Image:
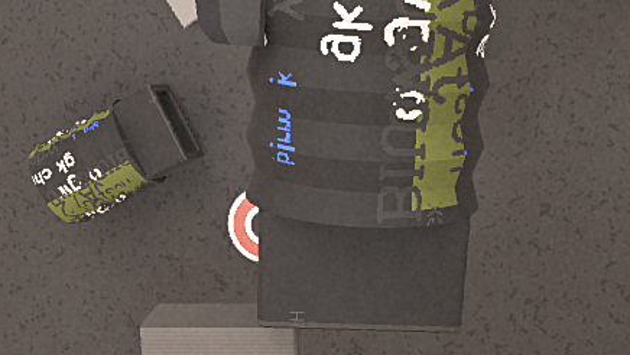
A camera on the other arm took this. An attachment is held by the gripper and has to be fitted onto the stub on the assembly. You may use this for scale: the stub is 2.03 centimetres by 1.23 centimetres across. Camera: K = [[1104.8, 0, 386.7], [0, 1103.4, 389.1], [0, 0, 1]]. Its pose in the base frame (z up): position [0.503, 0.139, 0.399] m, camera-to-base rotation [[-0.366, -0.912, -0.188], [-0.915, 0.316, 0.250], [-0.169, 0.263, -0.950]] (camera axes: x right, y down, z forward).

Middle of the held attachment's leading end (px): (357, 307)
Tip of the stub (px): (223, 315)
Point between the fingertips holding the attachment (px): (361, 52)
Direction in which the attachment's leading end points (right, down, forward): [-0.06, 0.92, 0.40]
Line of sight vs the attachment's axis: 71 degrees
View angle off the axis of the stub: 75 degrees
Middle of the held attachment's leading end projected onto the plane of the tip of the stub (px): (357, 317)

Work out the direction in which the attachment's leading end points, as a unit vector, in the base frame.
[-0.89, 0.44, -0.13]

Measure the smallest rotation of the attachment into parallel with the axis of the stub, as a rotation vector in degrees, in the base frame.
[1, 4, 4]

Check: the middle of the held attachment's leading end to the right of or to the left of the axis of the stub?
Right

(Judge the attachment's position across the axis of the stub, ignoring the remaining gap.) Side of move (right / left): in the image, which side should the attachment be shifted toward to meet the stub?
Left

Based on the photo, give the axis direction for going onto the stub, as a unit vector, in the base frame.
[-0.92, 0.38, -0.06]

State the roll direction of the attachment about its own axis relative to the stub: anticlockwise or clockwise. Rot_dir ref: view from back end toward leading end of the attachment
Anticlockwise

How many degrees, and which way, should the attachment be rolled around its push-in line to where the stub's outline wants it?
4° clockwise.

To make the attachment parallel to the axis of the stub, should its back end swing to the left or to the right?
Left

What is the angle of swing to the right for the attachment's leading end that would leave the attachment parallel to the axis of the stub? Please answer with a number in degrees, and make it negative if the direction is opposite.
3

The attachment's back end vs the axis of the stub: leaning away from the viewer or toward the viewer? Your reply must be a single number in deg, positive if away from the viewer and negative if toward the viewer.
-5

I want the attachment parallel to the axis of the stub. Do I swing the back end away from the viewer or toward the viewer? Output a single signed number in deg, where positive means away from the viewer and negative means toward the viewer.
5

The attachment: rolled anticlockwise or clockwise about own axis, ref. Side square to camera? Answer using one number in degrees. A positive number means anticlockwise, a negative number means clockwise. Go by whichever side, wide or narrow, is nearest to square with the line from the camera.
3

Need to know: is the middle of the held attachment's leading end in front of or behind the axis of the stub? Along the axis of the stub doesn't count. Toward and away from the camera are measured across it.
In front

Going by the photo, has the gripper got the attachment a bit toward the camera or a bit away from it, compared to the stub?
A bit toward the camera, 3 mm.
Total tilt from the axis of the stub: 5 degrees
